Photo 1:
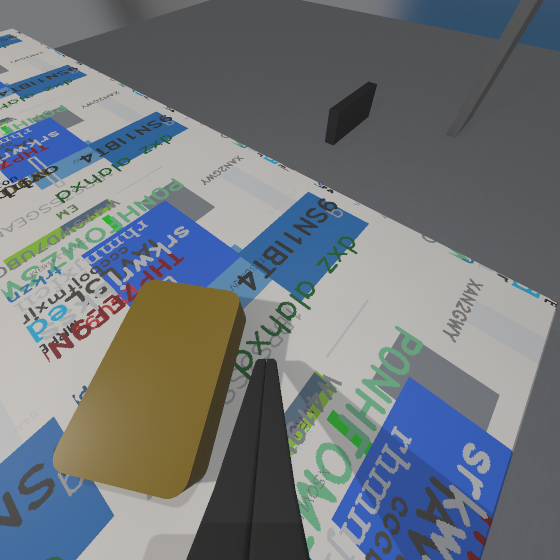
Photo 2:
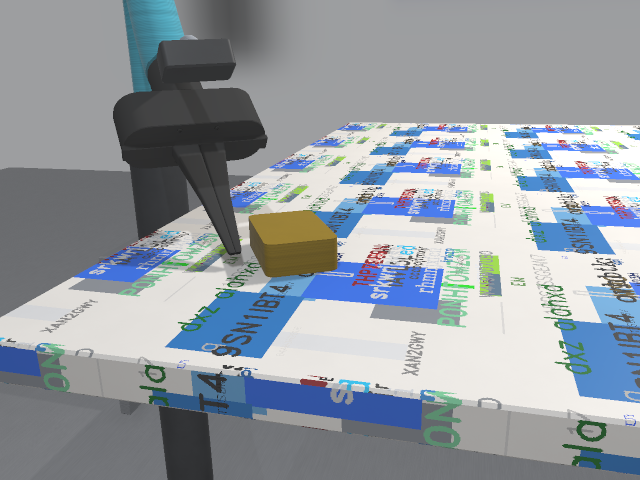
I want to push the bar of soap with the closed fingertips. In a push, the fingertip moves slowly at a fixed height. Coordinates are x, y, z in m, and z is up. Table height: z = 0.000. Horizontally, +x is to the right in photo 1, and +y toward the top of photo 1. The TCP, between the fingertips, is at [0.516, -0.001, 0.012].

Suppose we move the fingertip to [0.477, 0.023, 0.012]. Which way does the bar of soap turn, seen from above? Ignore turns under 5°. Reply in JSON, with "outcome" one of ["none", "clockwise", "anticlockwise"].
{"outcome": "anticlockwise"}

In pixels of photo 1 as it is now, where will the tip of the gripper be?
[201, 319]

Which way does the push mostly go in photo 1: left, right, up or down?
left

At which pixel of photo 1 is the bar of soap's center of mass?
[171, 371]

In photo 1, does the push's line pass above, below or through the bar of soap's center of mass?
Above it
